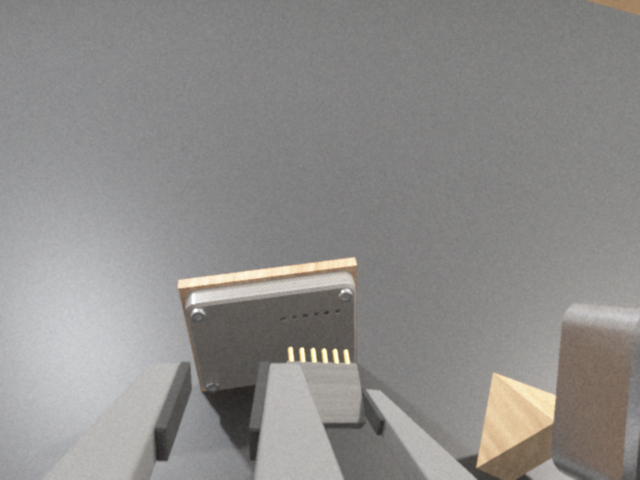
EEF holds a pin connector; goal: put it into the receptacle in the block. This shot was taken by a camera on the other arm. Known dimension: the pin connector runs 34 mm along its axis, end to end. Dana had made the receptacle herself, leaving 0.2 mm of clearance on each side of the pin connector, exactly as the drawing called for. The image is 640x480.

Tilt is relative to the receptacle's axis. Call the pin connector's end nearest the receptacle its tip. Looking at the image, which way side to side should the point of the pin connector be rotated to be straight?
Left
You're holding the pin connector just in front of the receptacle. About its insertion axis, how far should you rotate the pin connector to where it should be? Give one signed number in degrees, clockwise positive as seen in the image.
-18°
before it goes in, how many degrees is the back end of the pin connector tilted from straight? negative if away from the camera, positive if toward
-16°
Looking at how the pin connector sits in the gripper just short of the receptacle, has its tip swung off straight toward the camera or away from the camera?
Its tip has swung 16° toward the camera.
